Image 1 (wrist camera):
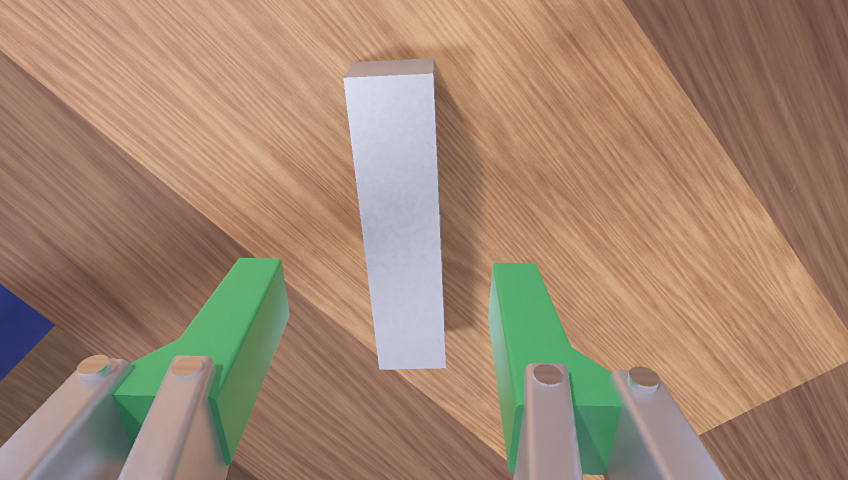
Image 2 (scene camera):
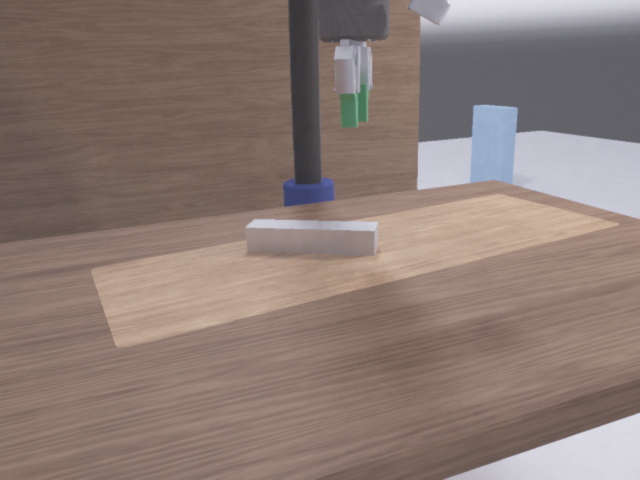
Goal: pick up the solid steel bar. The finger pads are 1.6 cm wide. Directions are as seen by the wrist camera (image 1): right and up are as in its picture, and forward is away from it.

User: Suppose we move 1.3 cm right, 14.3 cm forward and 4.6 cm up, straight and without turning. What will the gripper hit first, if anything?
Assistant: The solid steel bar

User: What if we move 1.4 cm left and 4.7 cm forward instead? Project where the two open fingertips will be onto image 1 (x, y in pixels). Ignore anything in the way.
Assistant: [280, 275] and [428, 278]

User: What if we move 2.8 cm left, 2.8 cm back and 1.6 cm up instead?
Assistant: [90, 215] and [353, 220]

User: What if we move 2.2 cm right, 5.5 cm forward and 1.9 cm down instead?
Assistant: [392, 330] and [535, 333]

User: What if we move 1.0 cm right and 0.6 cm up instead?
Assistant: [328, 261] and [533, 265]

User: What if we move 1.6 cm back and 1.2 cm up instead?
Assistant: [265, 234] and [500, 238]

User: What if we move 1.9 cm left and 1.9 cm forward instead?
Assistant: [230, 282] and [407, 285]

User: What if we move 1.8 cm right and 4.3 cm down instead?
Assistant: [365, 473] and [570, 478]
